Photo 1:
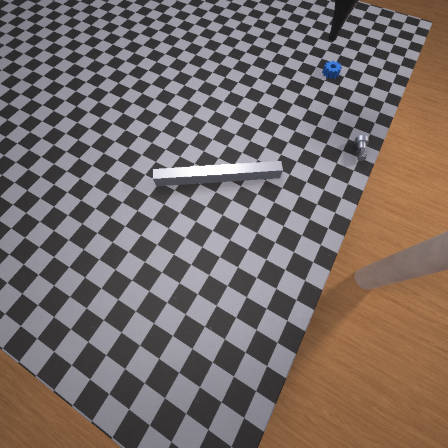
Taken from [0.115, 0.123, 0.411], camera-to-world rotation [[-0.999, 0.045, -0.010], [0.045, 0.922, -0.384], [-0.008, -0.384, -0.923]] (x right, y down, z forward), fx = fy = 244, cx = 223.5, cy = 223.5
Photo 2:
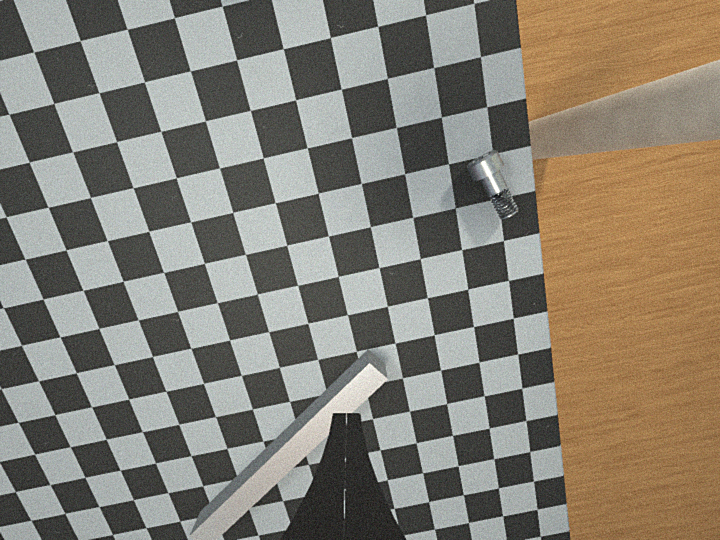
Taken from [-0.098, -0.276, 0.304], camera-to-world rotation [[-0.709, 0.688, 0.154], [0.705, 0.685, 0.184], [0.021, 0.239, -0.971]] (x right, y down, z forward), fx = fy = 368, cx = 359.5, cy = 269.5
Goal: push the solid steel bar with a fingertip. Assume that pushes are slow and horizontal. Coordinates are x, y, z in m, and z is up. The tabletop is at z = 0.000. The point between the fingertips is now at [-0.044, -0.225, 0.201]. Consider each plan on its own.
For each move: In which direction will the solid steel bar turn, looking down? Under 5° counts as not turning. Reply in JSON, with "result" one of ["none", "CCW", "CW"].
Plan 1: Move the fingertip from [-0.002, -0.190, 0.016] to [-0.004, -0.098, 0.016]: {"result": "CW"}
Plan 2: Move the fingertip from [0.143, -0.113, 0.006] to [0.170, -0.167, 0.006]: {"result": "CW"}
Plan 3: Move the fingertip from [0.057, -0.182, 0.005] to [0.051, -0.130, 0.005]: {"result": "CW"}
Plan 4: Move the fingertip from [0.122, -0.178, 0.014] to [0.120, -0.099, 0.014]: {"result": "CCW"}
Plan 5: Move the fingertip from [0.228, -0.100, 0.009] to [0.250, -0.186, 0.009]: {"result": "CW"}
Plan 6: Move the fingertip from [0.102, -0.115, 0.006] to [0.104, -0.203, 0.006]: {"result": "CCW"}
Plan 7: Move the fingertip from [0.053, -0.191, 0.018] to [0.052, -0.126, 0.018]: {"result": "CW"}
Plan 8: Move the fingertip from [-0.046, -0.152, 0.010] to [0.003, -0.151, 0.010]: {"result": "none"}
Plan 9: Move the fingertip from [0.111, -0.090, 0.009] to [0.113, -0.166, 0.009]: {"result": "CCW"}
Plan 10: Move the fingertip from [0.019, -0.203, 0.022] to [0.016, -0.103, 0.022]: {"result": "CW"}
